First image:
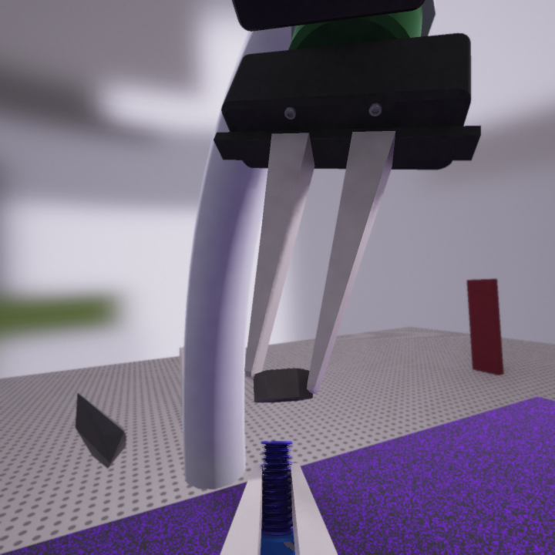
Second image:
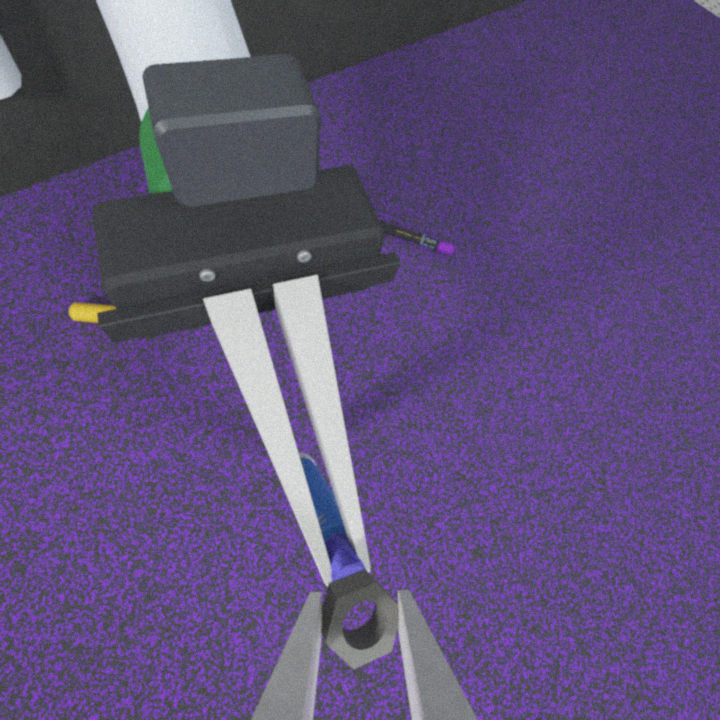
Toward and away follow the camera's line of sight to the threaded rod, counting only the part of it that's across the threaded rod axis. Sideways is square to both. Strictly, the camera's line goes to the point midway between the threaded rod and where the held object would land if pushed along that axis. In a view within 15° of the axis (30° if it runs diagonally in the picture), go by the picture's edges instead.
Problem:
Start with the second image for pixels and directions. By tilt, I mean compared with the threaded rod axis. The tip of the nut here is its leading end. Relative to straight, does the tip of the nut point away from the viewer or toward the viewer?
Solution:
away
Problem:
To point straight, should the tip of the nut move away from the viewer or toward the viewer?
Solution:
toward
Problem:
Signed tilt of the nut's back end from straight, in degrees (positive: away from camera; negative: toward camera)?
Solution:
-2°
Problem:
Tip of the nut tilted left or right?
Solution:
Left
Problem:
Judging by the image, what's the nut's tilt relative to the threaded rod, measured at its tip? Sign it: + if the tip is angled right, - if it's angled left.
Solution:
-4°
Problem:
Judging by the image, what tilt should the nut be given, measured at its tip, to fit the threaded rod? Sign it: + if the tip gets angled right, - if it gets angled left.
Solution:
4°
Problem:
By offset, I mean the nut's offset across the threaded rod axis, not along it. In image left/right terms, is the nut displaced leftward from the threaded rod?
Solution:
Yes
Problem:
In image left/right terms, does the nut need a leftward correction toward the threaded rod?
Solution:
No
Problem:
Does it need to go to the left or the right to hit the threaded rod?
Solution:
right
